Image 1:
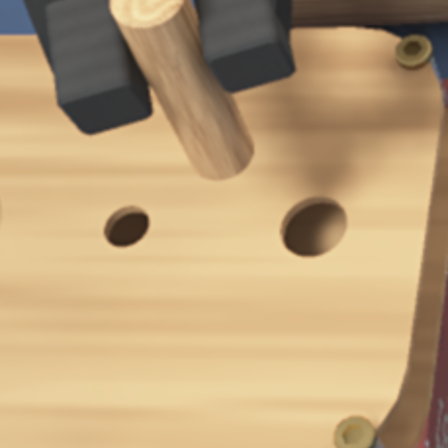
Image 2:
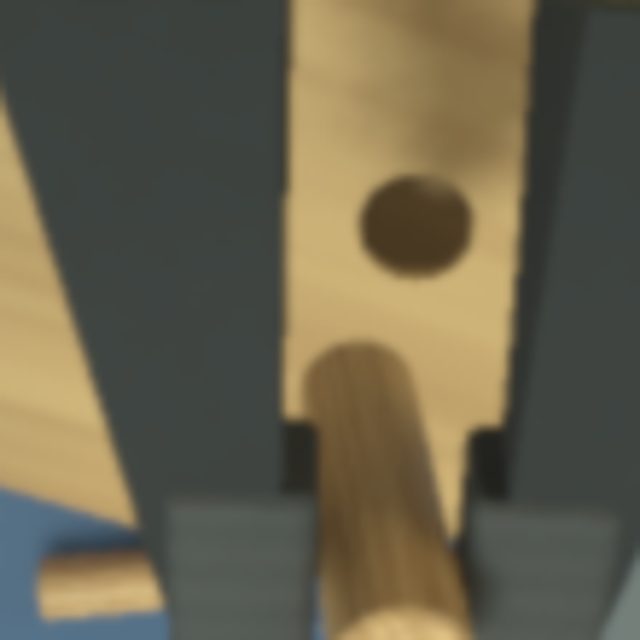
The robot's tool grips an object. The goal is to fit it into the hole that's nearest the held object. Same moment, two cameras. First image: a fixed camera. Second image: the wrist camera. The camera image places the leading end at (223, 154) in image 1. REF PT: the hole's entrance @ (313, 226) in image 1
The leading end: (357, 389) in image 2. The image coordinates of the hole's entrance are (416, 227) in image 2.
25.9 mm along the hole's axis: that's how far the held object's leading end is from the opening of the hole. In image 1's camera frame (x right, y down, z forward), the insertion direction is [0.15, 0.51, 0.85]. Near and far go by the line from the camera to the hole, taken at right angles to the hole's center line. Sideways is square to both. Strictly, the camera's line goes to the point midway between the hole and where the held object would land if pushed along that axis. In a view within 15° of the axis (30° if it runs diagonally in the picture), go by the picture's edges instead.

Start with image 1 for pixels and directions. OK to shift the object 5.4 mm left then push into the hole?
No. That move goes the wrong way. Swing the object's rear end 4° left, pivoting on its leading end. Shift the object 5.4 mm right. Then guide it straight in.
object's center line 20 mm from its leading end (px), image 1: (179, 64)
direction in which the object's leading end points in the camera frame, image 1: [0.08, 0.53, 0.85]
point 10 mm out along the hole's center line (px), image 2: (420, 276)
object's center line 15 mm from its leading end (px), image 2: (375, 499)
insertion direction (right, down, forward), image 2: [0.02, -0.65, 0.76]
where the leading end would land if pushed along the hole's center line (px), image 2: (355, 246)
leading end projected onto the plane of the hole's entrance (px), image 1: (282, 247)

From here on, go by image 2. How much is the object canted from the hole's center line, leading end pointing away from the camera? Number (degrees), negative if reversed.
0

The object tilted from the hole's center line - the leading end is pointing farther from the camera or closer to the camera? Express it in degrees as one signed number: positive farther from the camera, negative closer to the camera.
0
